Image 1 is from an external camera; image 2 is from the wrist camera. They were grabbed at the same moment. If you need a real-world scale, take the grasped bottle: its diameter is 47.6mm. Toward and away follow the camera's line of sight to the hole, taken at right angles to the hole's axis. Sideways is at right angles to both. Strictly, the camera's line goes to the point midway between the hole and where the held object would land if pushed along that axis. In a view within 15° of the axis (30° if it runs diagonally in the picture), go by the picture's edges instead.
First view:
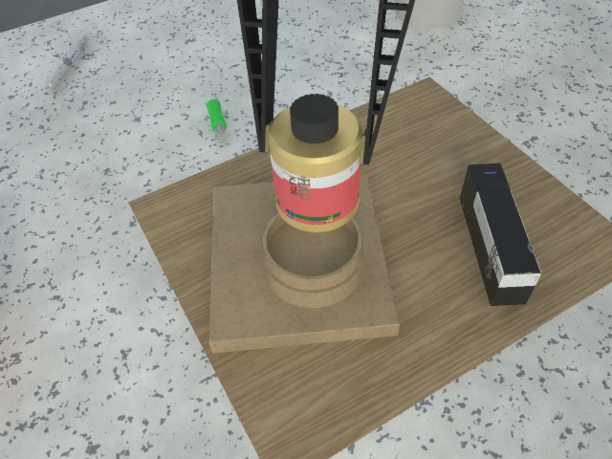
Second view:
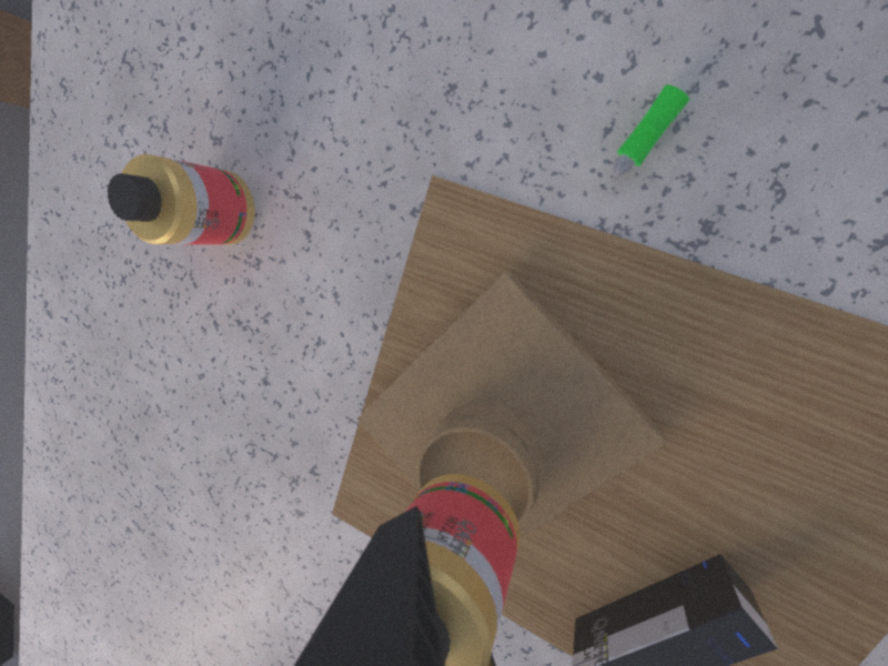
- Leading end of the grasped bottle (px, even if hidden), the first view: (317, 202)
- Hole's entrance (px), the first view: (312, 238)
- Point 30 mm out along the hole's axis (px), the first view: (310, 205)
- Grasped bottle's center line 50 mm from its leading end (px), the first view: (315, 136)
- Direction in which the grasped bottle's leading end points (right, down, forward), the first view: [0.04, 0.63, 0.77]
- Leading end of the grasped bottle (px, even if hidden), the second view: (465, 522)
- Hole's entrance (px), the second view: (471, 484)
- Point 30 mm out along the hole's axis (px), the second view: (452, 520)
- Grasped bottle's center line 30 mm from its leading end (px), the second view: (442, 572)
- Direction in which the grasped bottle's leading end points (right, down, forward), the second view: [0.33, -0.19, 0.92]
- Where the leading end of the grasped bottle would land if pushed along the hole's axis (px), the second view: (482, 487)
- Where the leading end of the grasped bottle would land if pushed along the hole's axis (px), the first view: (318, 233)
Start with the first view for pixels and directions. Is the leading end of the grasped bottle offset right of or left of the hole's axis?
Right
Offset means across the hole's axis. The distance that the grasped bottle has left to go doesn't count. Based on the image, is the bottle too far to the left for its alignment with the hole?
No
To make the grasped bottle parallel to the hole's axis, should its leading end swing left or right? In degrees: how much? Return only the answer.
0 deg
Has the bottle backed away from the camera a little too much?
Yes
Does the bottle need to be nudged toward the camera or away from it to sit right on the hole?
Toward it
